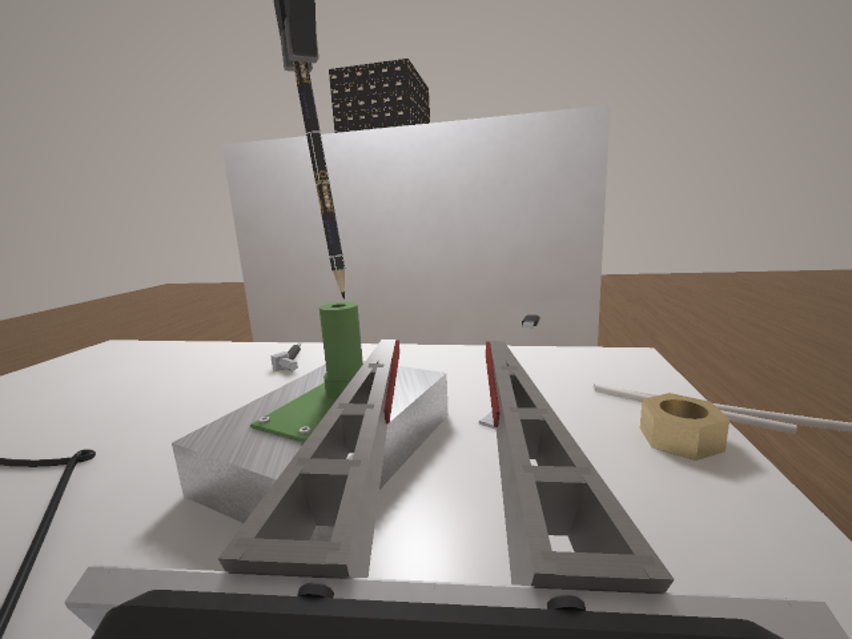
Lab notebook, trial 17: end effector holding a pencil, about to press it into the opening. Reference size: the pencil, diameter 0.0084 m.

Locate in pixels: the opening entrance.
[338, 305]
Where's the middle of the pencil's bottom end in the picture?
[344, 299]
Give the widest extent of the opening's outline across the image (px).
16 px
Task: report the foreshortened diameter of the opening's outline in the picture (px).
3 px
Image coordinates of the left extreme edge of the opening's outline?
[330, 306]
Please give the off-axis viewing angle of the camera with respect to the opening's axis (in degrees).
78°
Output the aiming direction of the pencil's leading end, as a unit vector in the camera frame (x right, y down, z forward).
[0.15, 0.97, 0.16]
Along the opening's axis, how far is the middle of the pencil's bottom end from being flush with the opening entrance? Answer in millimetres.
4.3 mm
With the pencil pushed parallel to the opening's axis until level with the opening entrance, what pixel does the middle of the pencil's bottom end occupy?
[344, 306]
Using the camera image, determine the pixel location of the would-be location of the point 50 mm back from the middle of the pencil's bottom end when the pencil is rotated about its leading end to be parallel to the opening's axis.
[335, 211]
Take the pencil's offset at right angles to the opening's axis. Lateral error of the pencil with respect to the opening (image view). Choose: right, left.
Right
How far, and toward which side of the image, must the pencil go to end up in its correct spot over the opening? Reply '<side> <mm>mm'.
left 3.7mm
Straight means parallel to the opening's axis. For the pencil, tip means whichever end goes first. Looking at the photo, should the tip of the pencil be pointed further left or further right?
It should be pointed further left.
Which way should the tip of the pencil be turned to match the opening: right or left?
Left
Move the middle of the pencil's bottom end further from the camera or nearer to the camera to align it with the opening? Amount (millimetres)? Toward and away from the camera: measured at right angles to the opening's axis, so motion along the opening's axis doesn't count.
Can't tell exactly from this view: probably between 11.0 mm nearer and 6.0 mm further. A closer look or another angle would help.
